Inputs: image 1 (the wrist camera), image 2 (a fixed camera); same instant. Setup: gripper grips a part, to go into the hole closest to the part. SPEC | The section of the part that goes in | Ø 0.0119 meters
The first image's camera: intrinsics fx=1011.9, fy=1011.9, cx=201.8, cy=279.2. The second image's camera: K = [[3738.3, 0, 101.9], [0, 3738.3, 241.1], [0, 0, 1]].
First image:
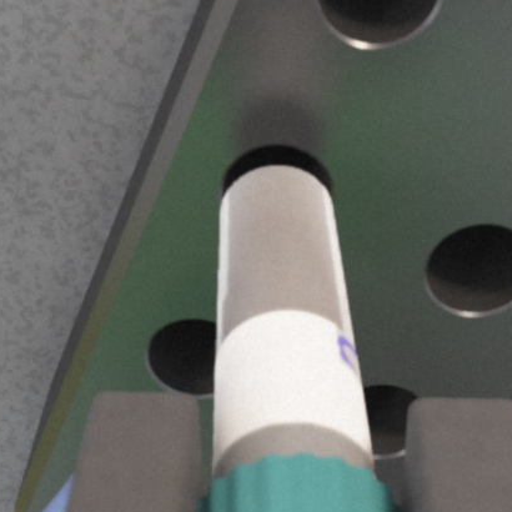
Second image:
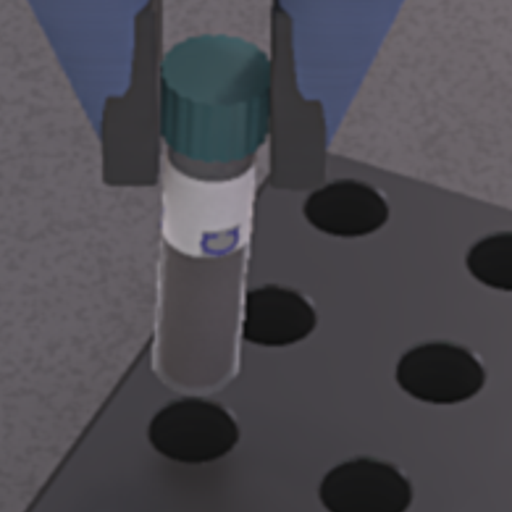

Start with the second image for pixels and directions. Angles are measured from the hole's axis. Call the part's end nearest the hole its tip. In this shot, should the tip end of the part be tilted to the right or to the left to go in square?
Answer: It should be tilted to the right.
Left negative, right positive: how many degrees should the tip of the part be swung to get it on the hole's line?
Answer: 2°
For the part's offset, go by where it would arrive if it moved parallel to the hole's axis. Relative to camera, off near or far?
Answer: Far
